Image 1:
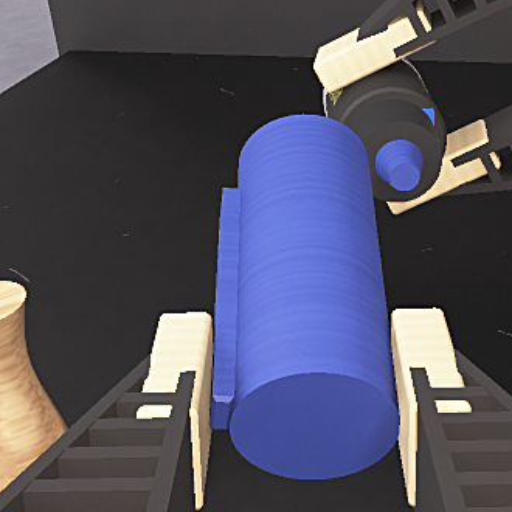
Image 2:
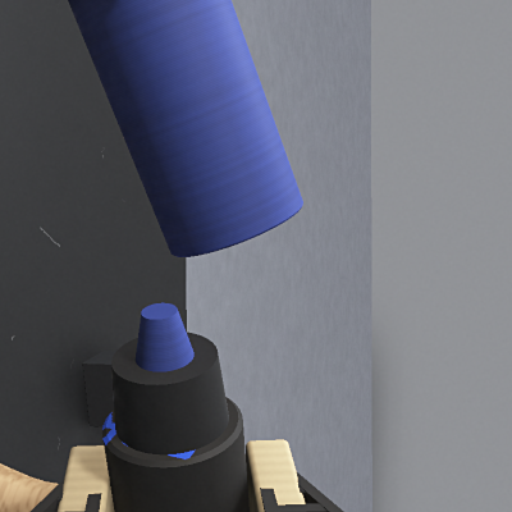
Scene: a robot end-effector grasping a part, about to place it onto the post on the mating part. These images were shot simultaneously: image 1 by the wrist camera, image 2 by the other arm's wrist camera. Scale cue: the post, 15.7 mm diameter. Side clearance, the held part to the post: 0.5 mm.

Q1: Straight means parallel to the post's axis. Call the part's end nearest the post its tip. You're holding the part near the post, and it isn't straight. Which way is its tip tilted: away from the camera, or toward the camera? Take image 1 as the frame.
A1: toward
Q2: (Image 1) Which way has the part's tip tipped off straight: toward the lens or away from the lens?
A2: Toward the lens, by 18°.
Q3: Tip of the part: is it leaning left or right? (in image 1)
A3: Right.
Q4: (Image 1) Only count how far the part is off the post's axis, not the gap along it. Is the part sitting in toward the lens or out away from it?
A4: in
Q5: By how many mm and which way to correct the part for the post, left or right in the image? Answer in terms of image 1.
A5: 14 mm right
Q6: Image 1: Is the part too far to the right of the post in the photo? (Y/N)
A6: N
